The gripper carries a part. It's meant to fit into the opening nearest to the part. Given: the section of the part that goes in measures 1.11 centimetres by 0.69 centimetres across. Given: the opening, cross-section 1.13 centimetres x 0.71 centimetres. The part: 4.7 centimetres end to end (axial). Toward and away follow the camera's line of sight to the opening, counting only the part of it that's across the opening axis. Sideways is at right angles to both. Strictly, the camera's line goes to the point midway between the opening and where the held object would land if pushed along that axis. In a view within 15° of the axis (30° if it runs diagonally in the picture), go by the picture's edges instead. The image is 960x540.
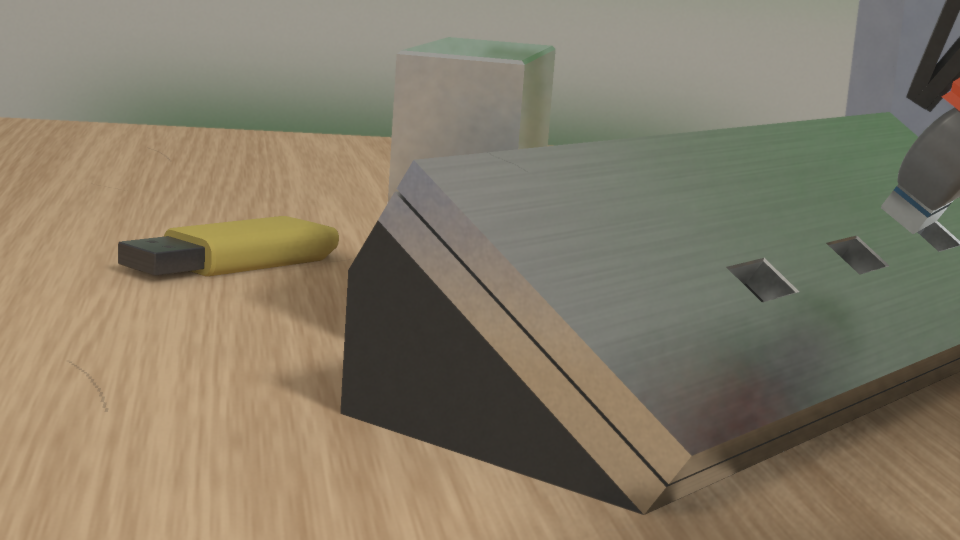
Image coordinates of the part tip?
(907, 215)
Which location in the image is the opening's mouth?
(858, 254)
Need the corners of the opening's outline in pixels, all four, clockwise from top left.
(828, 244), (857, 236), (887, 264), (858, 273)
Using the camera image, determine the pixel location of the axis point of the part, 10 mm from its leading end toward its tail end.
(945, 168)
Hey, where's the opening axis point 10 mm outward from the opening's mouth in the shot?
(894, 210)
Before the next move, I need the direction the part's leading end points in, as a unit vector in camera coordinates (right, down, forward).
[-0.46, 0.73, 0.50]
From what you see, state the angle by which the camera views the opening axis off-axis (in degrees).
69 degrees
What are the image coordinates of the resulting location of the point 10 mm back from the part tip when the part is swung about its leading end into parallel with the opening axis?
(946, 168)
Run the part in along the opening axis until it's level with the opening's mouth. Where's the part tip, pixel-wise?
(864, 268)
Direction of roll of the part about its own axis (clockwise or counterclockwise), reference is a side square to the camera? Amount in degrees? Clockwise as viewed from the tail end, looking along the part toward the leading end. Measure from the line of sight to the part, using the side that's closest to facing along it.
Clockwise, 8 degrees
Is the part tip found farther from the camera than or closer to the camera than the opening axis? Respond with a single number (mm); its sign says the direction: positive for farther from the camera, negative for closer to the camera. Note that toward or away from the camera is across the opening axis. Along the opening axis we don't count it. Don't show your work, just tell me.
-3.2
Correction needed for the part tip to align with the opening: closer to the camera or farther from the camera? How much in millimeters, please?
Farther, 3.2 mm
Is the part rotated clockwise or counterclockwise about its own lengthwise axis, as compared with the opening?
Counterclockwise
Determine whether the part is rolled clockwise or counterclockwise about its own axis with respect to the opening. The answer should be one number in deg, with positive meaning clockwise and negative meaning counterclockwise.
-7
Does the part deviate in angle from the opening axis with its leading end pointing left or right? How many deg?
Right, 1 degree
